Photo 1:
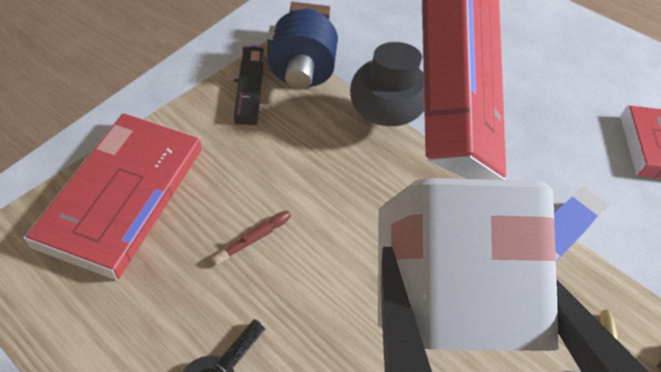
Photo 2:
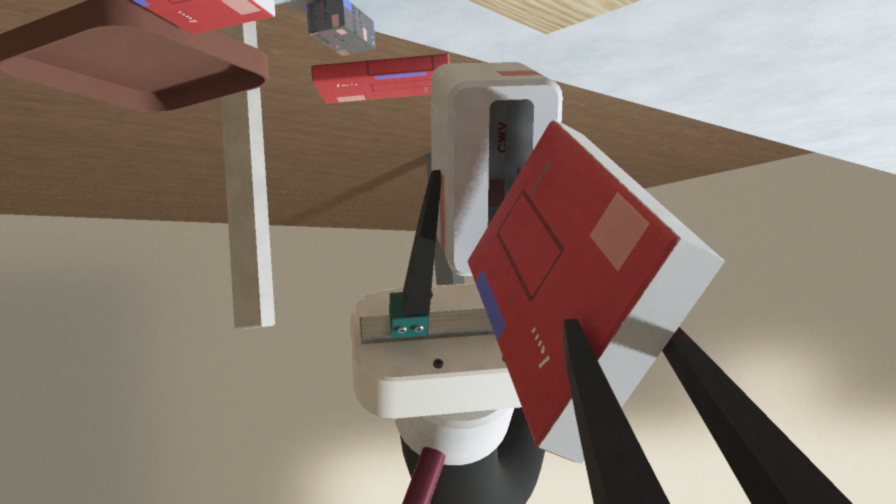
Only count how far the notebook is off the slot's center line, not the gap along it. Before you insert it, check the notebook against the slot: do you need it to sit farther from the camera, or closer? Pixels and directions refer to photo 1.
Farther

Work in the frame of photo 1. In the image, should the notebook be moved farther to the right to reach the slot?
No

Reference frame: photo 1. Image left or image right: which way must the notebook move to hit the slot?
Image left

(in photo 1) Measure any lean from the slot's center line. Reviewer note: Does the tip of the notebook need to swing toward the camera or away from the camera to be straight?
The tip needs to swing 2° toward the camera.
